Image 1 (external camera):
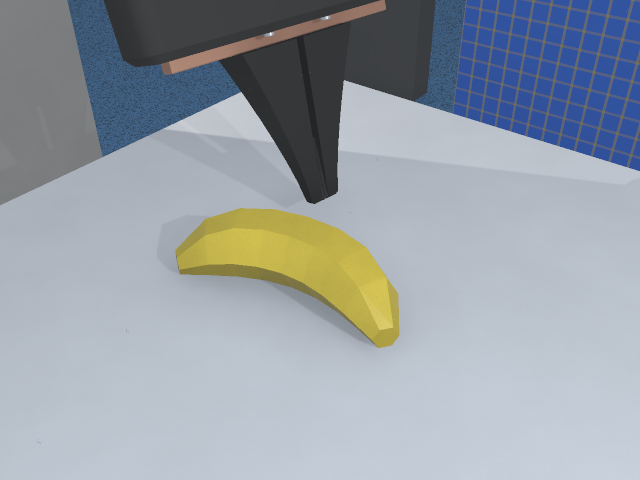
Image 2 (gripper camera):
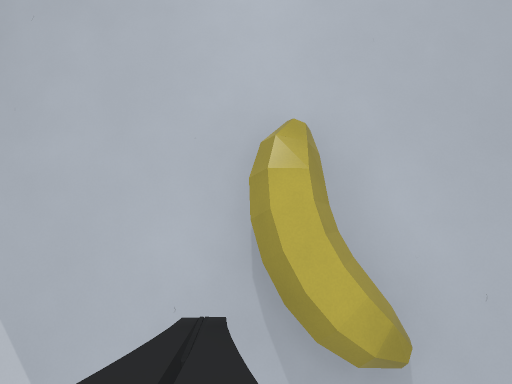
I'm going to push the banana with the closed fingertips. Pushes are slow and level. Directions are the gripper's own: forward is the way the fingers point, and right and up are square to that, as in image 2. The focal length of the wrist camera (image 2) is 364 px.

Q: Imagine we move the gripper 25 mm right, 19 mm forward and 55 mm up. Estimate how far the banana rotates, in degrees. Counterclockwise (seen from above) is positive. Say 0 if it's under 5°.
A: -18
